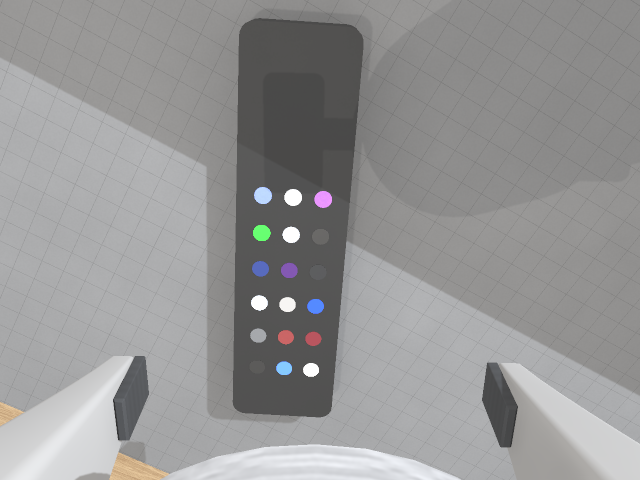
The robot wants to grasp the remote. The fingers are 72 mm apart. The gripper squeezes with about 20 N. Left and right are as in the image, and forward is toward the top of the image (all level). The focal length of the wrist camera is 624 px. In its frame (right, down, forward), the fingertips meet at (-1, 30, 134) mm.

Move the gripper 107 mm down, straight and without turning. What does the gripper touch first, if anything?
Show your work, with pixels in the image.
Path of the gripper's tip: (316, 377) to (318, 212)
Height above the table: 142 mm to 35 mm
Nothing is in the way.
Answer: Nothing

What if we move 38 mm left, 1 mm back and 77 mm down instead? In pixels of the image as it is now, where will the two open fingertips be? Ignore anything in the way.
(94, 241) and (312, 246)
